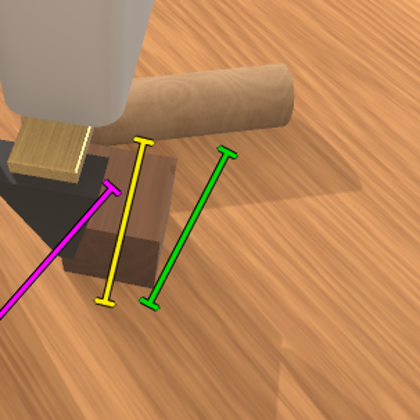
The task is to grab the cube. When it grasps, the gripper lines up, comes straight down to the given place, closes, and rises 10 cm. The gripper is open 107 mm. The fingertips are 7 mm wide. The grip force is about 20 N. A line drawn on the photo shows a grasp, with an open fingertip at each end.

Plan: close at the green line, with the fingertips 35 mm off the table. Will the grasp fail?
Yes.
